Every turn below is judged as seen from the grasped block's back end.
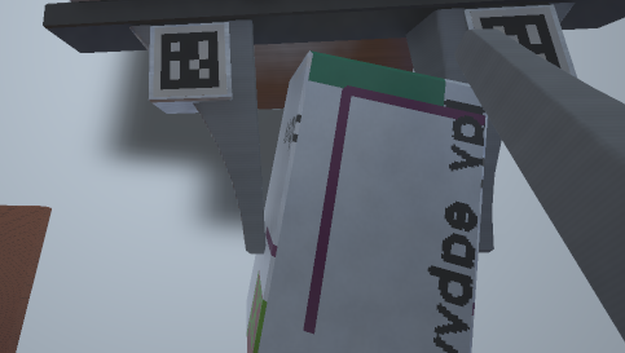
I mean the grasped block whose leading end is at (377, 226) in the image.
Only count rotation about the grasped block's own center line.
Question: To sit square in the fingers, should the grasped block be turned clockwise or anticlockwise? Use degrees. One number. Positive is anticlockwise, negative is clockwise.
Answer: -15.4
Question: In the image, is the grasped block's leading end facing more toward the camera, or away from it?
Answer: toward
